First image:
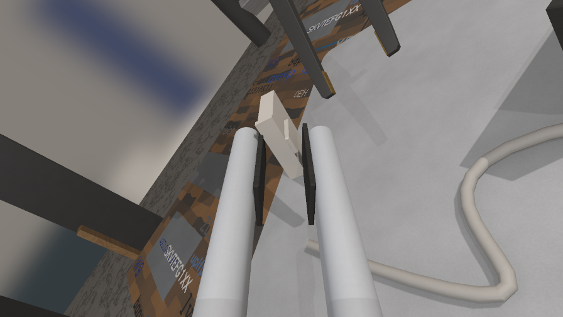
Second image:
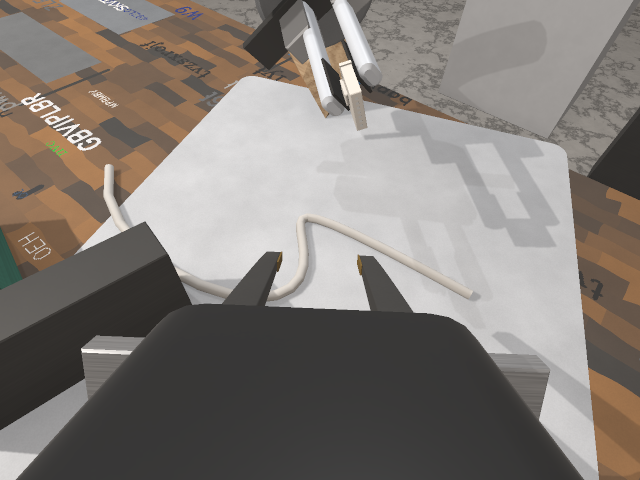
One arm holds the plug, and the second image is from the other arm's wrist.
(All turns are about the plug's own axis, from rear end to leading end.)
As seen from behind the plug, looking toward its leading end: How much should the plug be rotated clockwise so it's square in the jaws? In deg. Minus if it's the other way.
27
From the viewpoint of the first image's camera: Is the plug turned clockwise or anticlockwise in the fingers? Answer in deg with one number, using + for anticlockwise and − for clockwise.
27
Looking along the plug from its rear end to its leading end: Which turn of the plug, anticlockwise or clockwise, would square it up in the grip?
clockwise
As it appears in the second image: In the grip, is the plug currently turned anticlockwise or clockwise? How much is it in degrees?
27° clockwise
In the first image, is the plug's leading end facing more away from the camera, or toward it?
away
